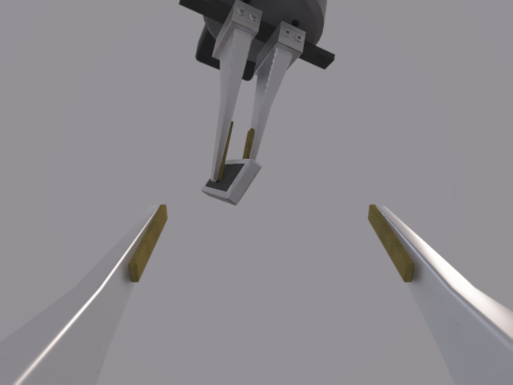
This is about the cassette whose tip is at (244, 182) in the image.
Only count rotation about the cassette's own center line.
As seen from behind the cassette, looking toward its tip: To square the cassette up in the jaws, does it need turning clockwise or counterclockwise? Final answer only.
clockwise
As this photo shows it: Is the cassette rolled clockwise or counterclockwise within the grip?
clockwise
